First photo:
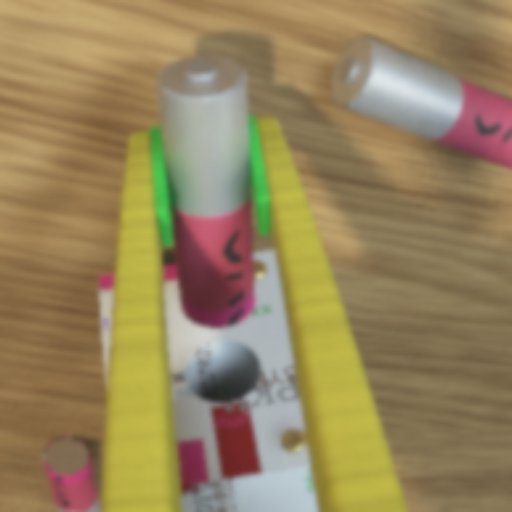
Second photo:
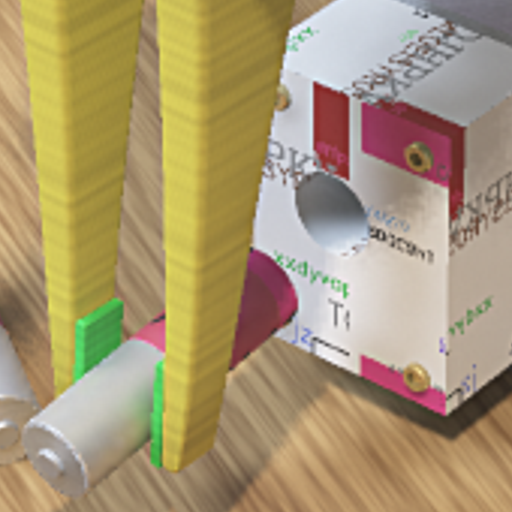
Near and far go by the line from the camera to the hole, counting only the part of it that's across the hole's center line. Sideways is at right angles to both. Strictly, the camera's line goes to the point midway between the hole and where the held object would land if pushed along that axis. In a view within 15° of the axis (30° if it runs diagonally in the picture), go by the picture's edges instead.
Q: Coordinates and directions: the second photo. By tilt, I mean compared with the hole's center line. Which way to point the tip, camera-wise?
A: Away from the camera.
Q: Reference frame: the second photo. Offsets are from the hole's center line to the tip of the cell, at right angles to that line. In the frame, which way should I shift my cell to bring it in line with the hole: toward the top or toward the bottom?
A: top
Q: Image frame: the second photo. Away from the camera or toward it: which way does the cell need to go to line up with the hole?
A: toward
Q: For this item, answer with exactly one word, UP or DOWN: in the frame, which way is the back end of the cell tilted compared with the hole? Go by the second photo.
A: DOWN
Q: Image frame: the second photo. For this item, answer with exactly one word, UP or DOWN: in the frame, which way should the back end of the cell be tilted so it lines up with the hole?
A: UP
